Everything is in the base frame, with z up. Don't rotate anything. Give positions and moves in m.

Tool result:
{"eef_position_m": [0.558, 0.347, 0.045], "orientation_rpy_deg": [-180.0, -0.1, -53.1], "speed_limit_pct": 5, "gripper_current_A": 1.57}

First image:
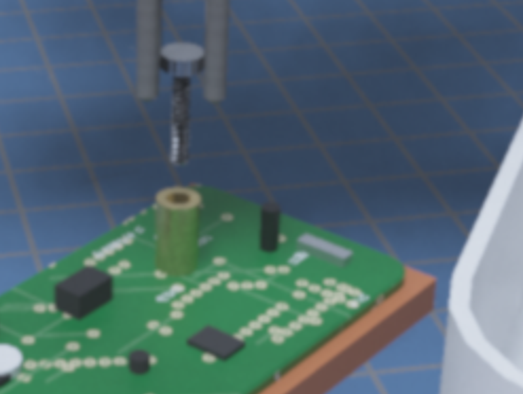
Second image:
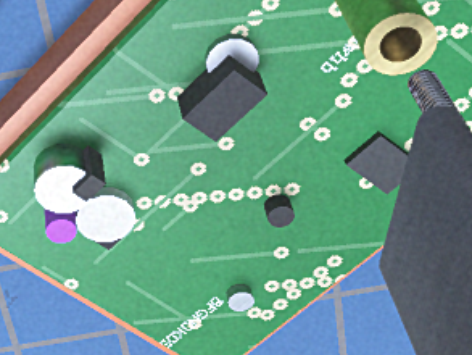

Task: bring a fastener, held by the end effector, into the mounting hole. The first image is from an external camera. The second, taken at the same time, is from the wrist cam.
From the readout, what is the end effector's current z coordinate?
0.045
